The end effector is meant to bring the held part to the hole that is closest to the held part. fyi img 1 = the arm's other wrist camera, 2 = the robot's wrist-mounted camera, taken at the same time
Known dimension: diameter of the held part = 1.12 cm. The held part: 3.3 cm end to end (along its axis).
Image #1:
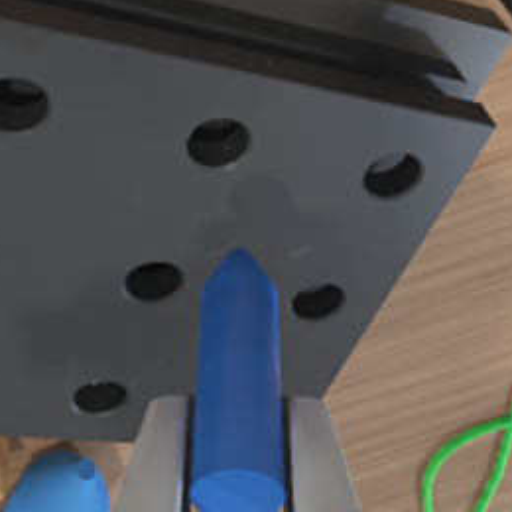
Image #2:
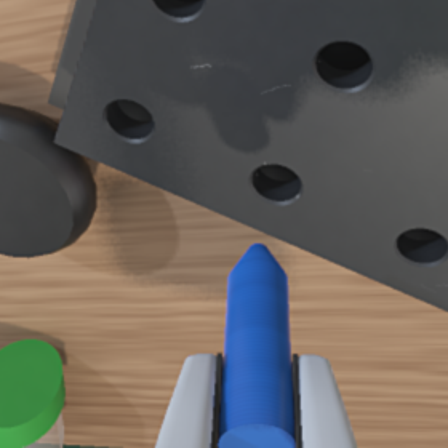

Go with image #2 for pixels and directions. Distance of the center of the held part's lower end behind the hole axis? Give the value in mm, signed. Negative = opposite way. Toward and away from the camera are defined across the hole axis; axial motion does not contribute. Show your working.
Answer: Image #2: tip at (258, 249), hole at (275, 185)
Image #1: tip at (239, 256), hole at (218, 145)
Let g be the gap along the axis, d the offset away from image #2's camera, and s the offset to the right in image #2
s ≈ -0.9 mm
In image #2 it looks 12.4 mm out along the axis: 0.72 g + 0.69 d = 12.4
In image #1 it looks 17.1 mm out along the axis: 0.69 g - 0.7 d - 0.19 s = 17.1
Solving: g = 20.8 mm, d = -3.7 mm
Answer: -3.7

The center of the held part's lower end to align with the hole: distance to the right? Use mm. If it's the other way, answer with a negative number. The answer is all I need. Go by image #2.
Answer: 0.9

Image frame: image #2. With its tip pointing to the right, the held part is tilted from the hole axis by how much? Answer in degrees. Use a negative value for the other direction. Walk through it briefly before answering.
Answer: Tip at (258, 249)
30 mm back along its center line: (257, 419)
If it were straight, that would be at (223, 415)
The difference has a component of 33.5 px to the right
At about 6.65 px/mm, that's 33.5 / 6.65 = 5.0 mm
Its rear end leans asin(5.0 / 30) = 10° that way, so its tip points to the left
Answer: -10

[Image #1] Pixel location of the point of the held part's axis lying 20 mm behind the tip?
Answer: (238, 383)

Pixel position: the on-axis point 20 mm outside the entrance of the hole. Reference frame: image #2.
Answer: (260, 259)

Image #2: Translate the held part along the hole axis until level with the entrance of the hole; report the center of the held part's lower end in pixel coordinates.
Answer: (274, 172)

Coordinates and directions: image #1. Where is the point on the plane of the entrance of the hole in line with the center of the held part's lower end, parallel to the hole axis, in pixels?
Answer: (220, 160)
